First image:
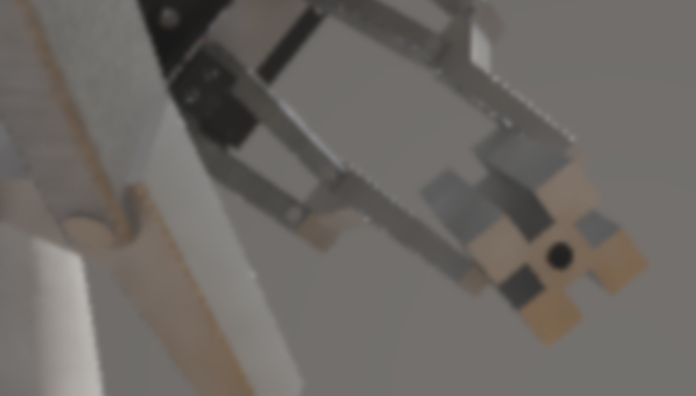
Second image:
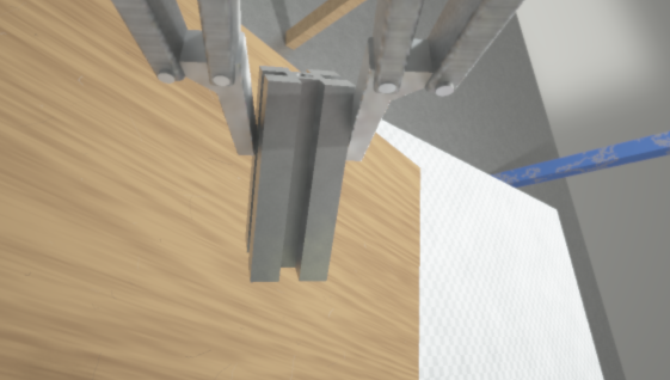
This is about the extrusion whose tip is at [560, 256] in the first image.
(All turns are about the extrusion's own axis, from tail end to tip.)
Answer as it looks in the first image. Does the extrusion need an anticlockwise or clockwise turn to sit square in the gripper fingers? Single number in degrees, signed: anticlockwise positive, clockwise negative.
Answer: 11
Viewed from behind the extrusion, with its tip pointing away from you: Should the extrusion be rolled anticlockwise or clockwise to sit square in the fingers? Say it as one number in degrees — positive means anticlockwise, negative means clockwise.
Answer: -11
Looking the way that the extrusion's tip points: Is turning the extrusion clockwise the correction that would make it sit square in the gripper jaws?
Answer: Yes
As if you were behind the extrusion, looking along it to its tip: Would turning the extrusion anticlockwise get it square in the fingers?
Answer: No
